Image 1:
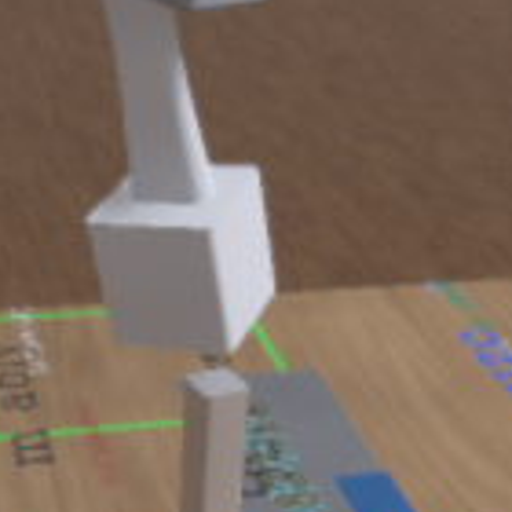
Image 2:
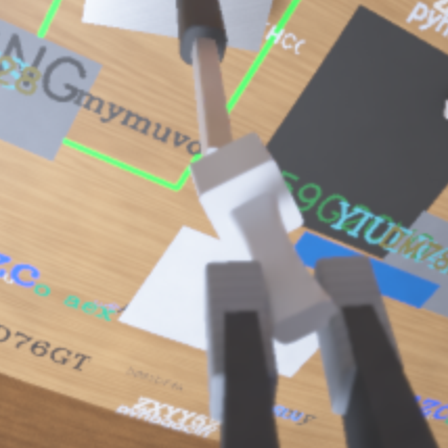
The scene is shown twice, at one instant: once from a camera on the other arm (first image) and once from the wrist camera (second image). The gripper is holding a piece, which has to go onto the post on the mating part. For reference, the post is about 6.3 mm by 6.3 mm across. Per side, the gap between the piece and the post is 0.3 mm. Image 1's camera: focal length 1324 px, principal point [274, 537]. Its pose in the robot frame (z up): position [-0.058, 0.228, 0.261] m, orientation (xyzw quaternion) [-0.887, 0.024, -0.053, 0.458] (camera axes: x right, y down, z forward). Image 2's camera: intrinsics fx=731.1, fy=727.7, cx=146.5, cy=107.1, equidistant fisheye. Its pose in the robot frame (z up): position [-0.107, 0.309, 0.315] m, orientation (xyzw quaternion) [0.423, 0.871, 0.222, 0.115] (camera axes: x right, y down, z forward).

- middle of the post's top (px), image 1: [216, 382]
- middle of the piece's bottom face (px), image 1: [196, 317]
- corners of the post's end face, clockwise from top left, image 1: [182, 376], [224, 366], [250, 387], [207, 398]
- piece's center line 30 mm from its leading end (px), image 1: [151, 74]
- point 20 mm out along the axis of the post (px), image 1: [224, 230]
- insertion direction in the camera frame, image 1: [-0.07, 0.81, 0.57]
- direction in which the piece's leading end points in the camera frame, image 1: [0.13, 0.77, 0.62]
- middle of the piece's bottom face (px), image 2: [236, 177]
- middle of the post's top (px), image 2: [219, 161]
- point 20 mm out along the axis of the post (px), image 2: [226, 216]
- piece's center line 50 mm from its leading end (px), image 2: [298, 309]
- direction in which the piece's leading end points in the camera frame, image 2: [-0.08, -0.31, 0.95]
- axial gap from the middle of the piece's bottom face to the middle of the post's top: 0.0080 m
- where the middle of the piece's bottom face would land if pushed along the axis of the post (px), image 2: [233, 156]
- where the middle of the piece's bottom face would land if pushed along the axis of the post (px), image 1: [193, 375]

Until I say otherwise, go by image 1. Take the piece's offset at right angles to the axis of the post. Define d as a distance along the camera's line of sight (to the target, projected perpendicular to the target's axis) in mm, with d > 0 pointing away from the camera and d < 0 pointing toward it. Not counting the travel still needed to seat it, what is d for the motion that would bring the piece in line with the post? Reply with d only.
-1.5

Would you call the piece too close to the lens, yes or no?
No

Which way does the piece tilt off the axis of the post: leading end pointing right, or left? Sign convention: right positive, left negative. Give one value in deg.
12

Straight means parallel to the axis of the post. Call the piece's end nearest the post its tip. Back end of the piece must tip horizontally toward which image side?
Right

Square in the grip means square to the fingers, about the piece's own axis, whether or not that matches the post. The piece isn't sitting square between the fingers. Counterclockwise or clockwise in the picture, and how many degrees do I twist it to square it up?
Clockwise, 25°

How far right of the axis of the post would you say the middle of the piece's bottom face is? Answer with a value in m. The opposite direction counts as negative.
-0.0029

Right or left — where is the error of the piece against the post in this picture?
Left

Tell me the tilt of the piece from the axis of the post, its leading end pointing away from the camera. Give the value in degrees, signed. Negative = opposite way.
3
